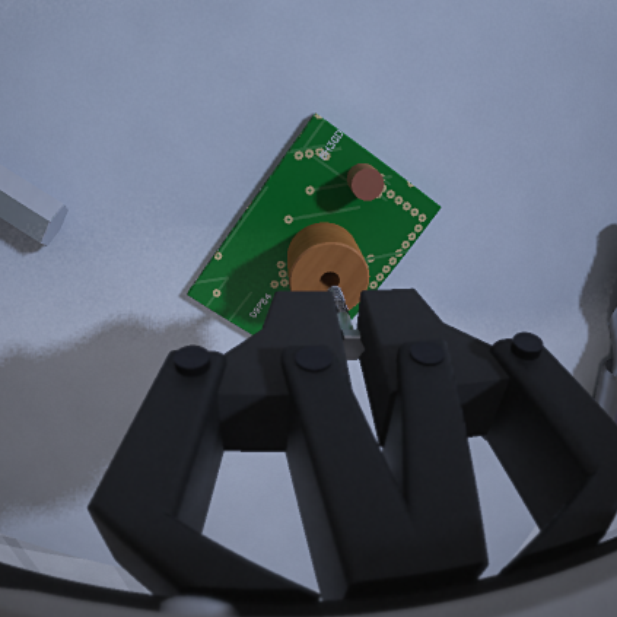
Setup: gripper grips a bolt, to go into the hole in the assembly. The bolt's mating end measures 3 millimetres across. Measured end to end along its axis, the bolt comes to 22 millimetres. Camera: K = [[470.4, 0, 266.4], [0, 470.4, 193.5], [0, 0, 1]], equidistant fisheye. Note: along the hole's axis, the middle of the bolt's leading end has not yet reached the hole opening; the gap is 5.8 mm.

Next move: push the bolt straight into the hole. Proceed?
Yes. It's lined up and straight, so guide it straight in.

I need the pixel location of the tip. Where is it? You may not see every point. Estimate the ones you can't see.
(334, 292)

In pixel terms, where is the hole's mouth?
(329, 281)

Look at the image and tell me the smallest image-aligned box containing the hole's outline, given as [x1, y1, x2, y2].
[319, 271, 339, 290]

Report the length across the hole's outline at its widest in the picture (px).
20 px

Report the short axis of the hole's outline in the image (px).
18 px

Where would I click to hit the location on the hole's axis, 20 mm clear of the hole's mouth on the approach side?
(342, 327)

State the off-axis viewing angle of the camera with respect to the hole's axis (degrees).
25°

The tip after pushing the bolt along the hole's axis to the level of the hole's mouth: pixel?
(330, 280)

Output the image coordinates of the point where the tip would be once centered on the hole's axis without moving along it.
(333, 292)
